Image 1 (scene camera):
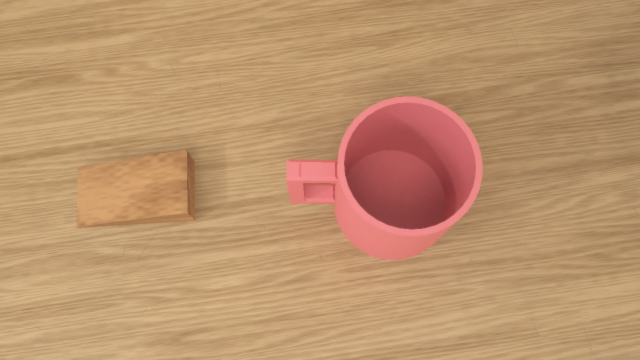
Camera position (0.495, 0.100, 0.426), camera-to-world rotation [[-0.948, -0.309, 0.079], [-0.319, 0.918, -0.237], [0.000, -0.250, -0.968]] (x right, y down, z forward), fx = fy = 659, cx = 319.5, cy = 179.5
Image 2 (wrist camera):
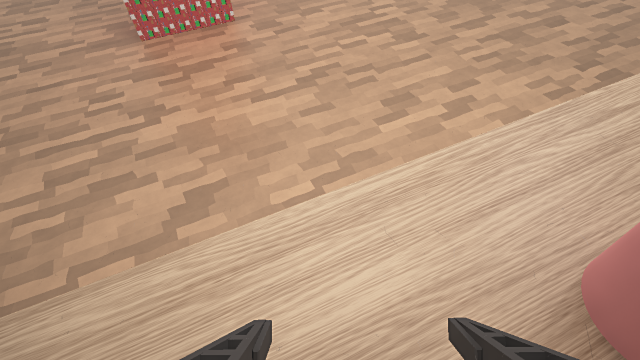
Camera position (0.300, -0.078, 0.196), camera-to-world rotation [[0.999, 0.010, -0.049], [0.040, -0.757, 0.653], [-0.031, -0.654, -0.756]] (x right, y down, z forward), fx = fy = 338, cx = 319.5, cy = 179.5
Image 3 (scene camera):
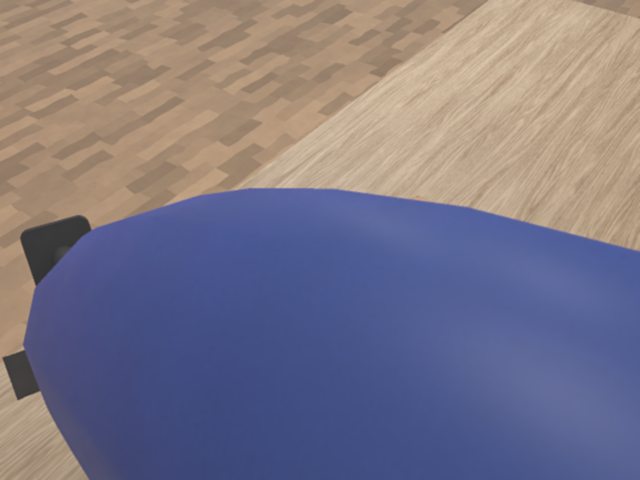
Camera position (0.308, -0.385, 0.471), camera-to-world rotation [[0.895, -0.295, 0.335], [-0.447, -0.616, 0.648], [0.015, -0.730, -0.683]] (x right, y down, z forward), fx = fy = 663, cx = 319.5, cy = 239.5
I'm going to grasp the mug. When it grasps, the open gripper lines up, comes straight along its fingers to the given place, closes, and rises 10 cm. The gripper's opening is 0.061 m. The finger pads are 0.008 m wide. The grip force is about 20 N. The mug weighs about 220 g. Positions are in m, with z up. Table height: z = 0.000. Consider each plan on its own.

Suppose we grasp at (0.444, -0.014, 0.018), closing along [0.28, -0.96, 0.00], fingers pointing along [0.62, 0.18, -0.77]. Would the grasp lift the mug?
No.

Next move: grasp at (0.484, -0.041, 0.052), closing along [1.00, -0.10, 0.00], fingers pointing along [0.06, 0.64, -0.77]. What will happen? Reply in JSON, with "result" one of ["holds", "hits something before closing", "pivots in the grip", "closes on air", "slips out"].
{"result": "slips out"}
